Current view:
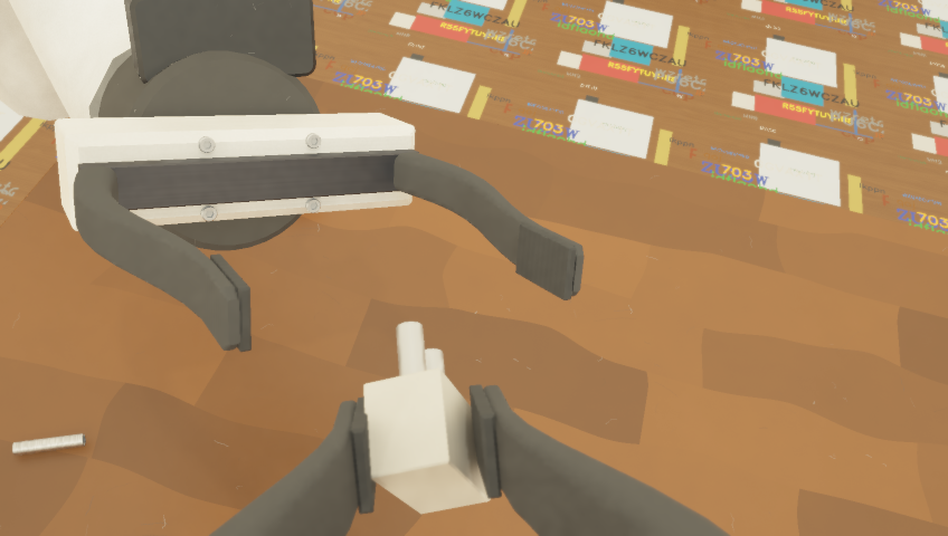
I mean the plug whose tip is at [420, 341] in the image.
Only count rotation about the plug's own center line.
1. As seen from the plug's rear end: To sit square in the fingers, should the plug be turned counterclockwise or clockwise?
clockwise
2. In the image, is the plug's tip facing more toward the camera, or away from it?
away
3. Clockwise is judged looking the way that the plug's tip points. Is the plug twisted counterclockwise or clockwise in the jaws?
counterclockwise
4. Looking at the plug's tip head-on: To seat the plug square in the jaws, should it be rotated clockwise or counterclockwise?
counterclockwise
